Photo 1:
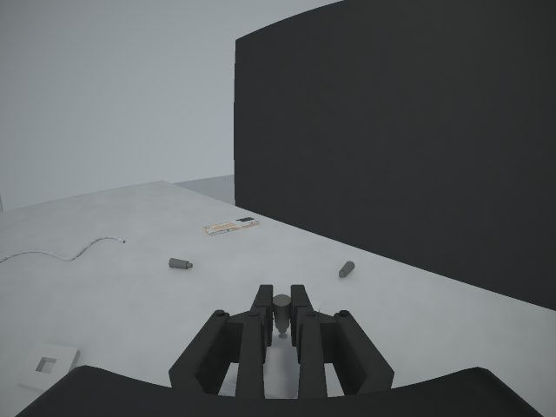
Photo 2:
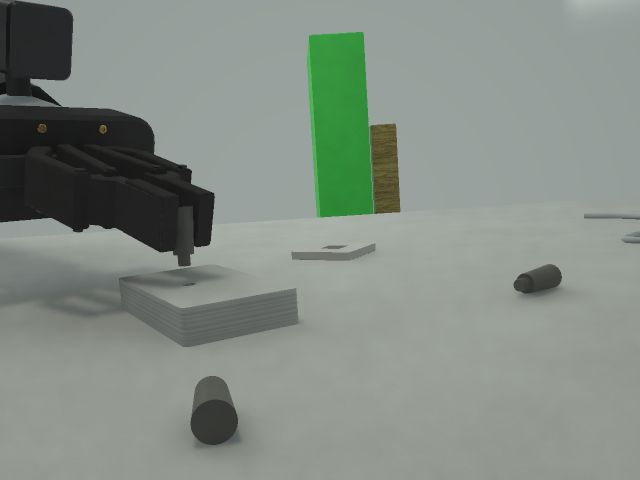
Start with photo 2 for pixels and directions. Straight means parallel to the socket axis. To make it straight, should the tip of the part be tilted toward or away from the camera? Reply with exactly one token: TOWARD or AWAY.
AWAY
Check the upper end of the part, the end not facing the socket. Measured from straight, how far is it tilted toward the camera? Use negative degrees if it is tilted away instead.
-3°
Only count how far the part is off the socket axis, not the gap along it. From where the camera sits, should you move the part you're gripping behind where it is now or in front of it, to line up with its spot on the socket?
In front
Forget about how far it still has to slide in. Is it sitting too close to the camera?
No
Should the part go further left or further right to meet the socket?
right
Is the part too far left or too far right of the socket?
left
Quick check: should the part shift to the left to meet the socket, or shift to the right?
It should shift to the right.
